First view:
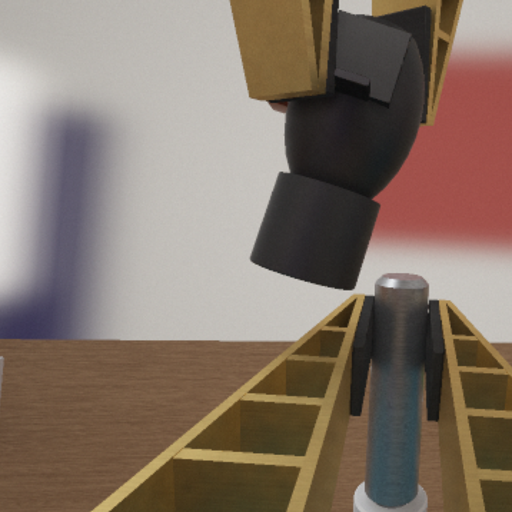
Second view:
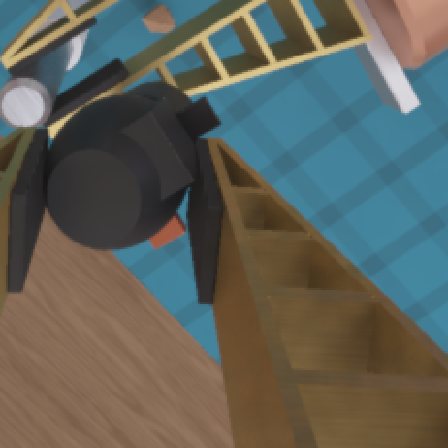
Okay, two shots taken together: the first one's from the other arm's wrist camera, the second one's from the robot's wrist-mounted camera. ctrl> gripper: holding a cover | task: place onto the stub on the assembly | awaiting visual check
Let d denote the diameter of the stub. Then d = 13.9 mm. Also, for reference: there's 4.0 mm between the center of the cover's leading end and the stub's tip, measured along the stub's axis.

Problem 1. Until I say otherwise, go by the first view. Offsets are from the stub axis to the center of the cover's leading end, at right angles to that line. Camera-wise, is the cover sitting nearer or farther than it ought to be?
nearer

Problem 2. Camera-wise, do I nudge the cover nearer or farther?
farther

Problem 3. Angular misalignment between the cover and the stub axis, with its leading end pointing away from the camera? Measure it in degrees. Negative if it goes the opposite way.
-6.0

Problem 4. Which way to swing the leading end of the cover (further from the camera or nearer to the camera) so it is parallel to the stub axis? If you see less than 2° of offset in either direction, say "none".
Further

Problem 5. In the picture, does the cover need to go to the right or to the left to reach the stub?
It needs to go to the right.

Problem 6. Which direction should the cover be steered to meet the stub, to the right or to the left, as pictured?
It should be steered to the right.

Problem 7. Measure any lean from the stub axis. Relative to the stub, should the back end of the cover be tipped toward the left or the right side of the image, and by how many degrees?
Toward the left side, 14.5 degrees

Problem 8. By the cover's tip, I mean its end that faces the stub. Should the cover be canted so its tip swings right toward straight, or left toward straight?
Right
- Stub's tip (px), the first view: (402, 276)
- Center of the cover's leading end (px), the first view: (302, 274)
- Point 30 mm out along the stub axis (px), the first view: (408, 159)
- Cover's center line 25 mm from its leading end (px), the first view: (341, 155)
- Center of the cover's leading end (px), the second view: (156, 124)
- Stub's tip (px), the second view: (23, 106)
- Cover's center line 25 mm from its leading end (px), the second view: (132, 152)
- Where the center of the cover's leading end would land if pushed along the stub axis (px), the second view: (156, 118)
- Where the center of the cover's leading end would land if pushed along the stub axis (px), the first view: (301, 294)

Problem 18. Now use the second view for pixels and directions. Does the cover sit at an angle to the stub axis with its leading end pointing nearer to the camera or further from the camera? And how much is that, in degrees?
5.4° further

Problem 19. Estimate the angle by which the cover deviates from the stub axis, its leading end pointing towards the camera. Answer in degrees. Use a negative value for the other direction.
-5.4
